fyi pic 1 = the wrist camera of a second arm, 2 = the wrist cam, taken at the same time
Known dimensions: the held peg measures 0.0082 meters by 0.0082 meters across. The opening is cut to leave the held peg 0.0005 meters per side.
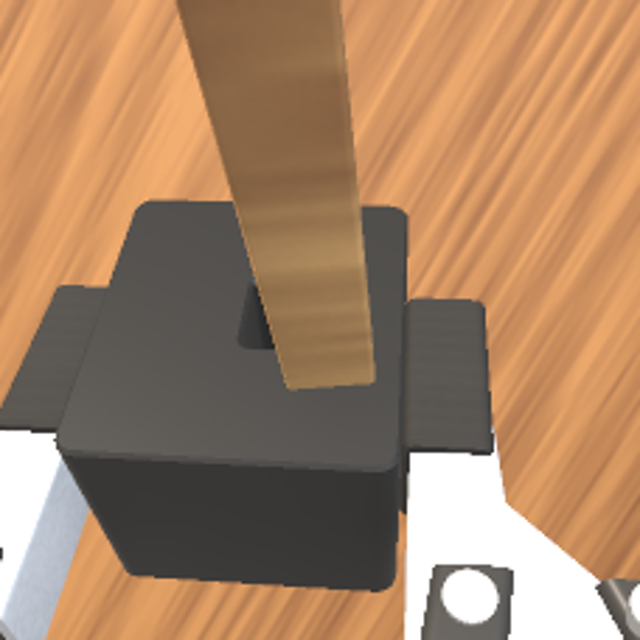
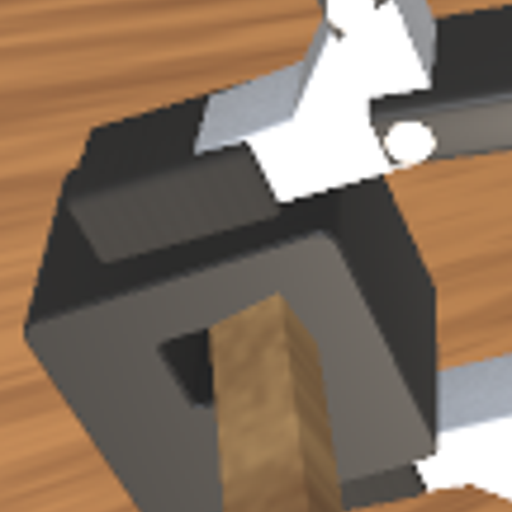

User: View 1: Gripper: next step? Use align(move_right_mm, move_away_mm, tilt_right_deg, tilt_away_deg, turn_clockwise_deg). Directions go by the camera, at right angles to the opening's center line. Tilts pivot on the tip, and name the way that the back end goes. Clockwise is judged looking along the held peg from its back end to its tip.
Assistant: align(-3.5, 8.7, 3, 7, 6)
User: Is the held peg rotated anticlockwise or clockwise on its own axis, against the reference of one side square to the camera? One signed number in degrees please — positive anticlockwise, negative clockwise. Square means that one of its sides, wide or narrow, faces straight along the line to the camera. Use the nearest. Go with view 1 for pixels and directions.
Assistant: -6.9
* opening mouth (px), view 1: [290, 312]
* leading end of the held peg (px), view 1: [329, 348]
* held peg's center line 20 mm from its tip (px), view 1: [304, 213]
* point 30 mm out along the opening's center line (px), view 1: [260, 68]
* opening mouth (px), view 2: [216, 365]
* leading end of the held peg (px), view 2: [264, 337]
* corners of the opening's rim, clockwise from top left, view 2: [157, 346], [239, 321], [275, 385], [195, 408]
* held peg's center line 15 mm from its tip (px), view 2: [275, 435]
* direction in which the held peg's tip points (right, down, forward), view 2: [-0.12, -0.64, 0.76]
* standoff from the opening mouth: 4.6 mm
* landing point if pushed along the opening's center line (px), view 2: [266, 309]
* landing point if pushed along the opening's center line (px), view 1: [331, 376]
